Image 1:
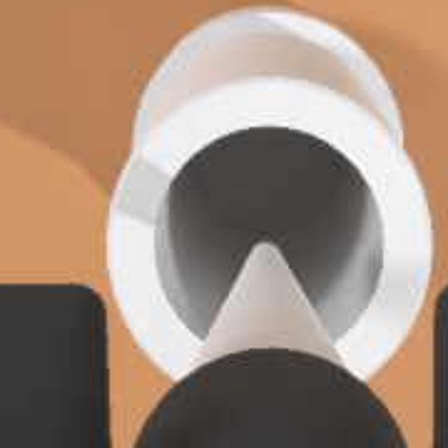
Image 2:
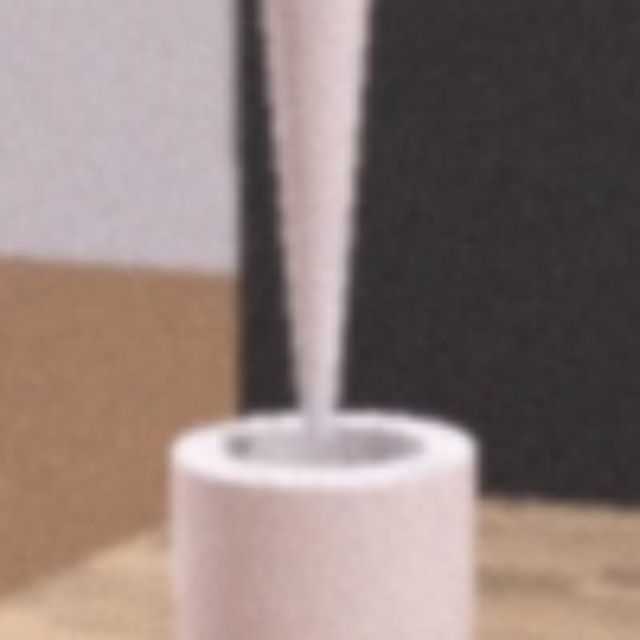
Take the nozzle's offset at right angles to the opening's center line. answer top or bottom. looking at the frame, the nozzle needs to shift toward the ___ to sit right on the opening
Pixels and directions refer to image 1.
top
